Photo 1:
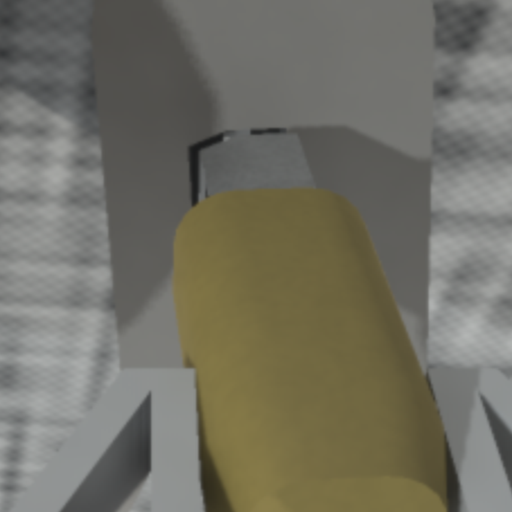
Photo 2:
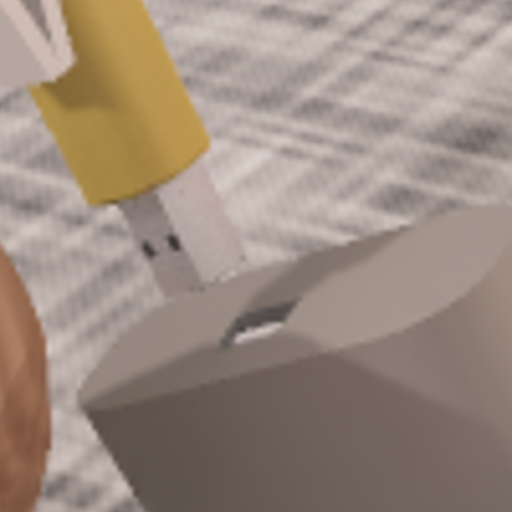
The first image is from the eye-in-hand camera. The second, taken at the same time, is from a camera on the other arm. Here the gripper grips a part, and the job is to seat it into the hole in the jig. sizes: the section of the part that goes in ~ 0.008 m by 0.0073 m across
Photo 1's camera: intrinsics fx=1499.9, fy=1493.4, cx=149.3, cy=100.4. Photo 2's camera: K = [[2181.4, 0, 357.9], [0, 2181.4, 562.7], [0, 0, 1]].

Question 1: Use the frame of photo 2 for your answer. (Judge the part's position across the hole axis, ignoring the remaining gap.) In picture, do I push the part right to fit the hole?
Yes

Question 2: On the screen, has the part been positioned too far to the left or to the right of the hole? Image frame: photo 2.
It has been positioned too far to the left.

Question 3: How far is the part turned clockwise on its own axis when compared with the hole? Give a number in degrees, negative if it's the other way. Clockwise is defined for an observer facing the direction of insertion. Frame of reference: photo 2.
4

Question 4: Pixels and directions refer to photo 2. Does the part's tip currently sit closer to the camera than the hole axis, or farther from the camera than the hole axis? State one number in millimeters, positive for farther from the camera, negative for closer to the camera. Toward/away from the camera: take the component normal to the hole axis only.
2.5

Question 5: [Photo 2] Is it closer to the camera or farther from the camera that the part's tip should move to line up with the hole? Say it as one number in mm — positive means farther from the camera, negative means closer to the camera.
-2.5

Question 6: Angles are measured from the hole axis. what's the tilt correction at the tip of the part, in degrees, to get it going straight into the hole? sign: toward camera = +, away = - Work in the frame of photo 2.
-4°

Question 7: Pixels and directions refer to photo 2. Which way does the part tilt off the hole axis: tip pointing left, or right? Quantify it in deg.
left, 3 degrees

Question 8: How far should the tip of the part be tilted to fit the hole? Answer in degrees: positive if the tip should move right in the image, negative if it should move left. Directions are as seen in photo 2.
+3°
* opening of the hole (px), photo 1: [238, 176]
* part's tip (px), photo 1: [246, 179]
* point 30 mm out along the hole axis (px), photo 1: [254, 406]
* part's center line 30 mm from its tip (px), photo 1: [310, 425]
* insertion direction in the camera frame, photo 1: [0.02, -0.44, 0.90]
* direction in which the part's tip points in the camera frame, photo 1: [-0.07, -0.43, 0.90]
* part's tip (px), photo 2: [202, 278]
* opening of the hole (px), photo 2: [255, 326]
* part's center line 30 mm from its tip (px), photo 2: [71, 17]
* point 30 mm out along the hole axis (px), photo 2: [115, 78]
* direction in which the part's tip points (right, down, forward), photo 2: [0.42, 0.83, 0.37]
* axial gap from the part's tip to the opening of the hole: 6.6 mm
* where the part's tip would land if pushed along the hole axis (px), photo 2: [232, 330]
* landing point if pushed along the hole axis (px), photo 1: [243, 139]
